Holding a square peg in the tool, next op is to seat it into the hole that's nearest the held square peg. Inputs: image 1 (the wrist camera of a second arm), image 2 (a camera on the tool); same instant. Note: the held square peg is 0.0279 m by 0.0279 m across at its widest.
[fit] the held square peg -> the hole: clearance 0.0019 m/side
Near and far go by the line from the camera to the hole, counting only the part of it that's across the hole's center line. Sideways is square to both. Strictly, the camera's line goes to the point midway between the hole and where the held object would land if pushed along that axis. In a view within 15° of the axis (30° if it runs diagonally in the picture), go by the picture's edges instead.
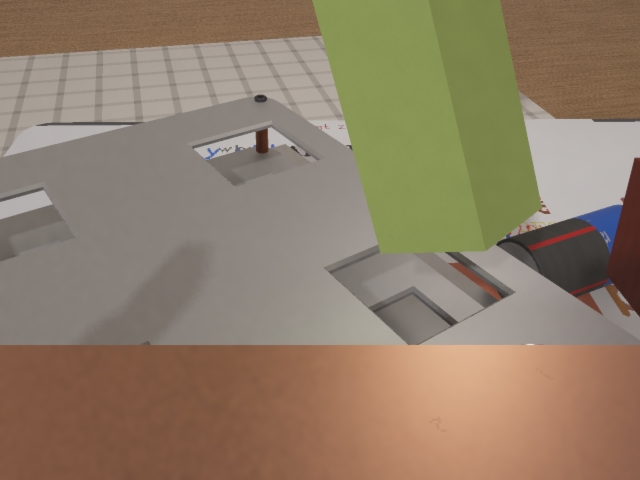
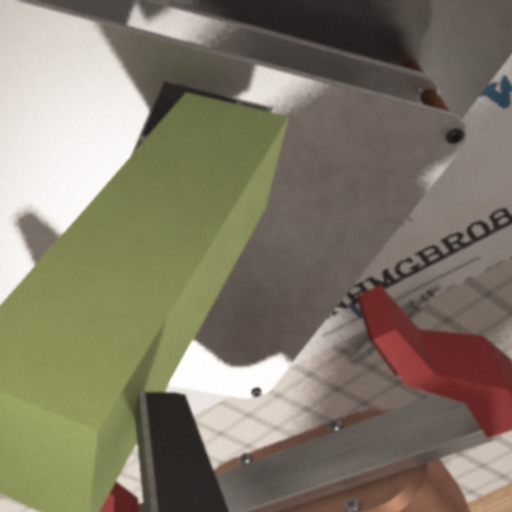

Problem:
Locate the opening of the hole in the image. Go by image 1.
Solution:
[417, 279]
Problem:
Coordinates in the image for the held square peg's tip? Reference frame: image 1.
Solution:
[461, 230]
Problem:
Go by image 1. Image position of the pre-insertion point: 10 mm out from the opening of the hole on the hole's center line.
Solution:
[422, 247]
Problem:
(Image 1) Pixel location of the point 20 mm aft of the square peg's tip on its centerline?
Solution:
[441, 149]
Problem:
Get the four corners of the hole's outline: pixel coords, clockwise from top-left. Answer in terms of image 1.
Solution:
[328, 268], [421, 228], [510, 291], [412, 343]
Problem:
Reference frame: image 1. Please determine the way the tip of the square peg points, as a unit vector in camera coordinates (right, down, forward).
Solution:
[0.27, 0.93, 0.23]
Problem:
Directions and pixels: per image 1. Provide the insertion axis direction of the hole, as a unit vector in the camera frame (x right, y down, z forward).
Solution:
[-0.02, 0.81, 0.59]
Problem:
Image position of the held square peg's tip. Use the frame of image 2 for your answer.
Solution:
[226, 151]
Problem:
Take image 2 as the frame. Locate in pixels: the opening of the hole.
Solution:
[195, 142]
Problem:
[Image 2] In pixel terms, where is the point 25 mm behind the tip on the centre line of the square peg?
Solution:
[197, 194]
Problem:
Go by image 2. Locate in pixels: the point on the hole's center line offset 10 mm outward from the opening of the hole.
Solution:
[199, 162]
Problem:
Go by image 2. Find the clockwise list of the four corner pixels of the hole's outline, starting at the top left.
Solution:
[164, 82], [268, 109], [221, 195], [126, 173]
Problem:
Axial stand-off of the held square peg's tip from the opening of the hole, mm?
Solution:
14.1 mm
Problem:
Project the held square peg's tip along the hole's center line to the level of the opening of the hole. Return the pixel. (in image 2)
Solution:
[218, 122]
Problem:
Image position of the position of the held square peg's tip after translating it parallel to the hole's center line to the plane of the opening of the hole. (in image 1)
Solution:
[452, 276]
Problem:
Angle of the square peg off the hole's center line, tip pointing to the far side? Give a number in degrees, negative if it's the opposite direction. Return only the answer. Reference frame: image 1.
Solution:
-17.7
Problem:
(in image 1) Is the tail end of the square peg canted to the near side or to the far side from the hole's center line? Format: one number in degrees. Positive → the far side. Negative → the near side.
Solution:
17.7
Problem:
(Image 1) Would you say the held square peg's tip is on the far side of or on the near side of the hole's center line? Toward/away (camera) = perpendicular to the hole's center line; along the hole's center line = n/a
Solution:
far side
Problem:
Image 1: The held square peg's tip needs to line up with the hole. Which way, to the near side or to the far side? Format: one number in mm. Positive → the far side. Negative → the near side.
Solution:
-3.5
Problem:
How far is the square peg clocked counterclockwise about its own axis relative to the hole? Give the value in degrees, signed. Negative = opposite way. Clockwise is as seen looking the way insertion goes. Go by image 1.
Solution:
15.3
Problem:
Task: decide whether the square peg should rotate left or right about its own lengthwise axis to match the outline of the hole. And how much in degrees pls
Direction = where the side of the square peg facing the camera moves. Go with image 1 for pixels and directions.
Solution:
15.3° left
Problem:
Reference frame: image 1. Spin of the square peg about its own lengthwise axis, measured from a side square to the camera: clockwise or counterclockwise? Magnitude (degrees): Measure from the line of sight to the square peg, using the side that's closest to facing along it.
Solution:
33.6° clockwise
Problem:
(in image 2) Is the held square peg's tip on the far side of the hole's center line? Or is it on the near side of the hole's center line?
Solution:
near side
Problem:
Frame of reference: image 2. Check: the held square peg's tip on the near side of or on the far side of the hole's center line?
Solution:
near side
